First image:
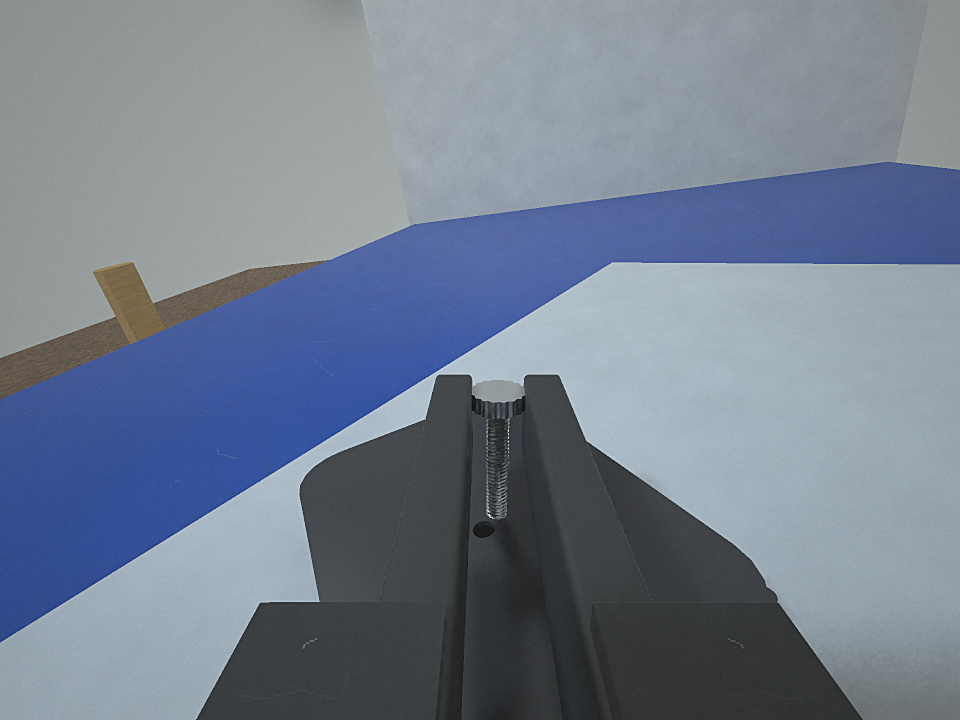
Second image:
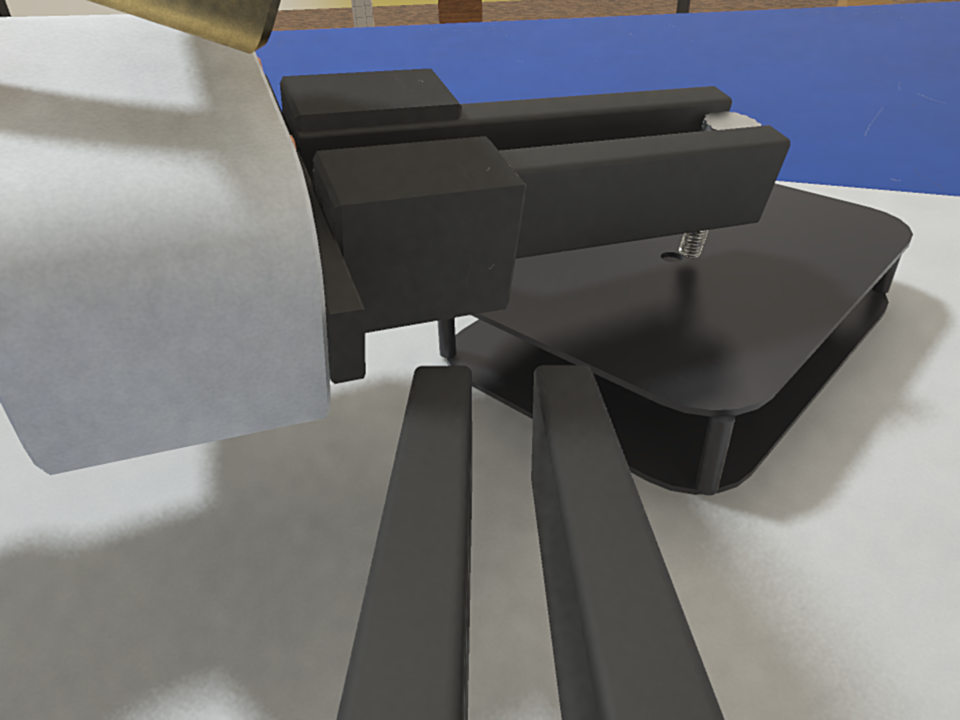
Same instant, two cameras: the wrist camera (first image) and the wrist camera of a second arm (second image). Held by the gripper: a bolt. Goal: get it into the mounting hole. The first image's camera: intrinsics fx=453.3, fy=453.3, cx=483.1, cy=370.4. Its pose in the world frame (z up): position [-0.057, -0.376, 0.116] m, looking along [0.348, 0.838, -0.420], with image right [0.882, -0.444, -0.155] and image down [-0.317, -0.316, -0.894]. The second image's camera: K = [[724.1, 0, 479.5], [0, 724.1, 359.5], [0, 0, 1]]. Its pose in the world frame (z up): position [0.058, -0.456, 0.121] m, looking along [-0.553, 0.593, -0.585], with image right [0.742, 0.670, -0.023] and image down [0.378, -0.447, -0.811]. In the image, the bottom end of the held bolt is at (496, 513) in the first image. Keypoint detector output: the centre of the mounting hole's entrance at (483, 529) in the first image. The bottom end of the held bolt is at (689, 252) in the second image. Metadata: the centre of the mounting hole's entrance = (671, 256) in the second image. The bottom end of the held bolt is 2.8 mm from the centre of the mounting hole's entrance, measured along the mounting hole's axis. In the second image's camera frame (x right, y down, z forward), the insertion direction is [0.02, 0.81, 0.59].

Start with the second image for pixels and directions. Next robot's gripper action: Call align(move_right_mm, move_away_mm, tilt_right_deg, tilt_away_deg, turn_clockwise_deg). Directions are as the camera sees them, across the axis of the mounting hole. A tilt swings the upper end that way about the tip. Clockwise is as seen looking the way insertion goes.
align(-4.5, 1.7, -8, 5, 0)
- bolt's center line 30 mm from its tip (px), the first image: (498, 418)
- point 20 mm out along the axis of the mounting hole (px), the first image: (471, 472)
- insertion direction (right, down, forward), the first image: [0.16, 0.89, 0.42]
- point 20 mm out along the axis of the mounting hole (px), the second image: (681, 190)
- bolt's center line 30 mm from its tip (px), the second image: (723, 153)
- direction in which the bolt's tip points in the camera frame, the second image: [-0.09, 0.73, 0.68]
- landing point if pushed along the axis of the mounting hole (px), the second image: (687, 261)
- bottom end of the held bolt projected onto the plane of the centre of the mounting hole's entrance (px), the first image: (498, 520)
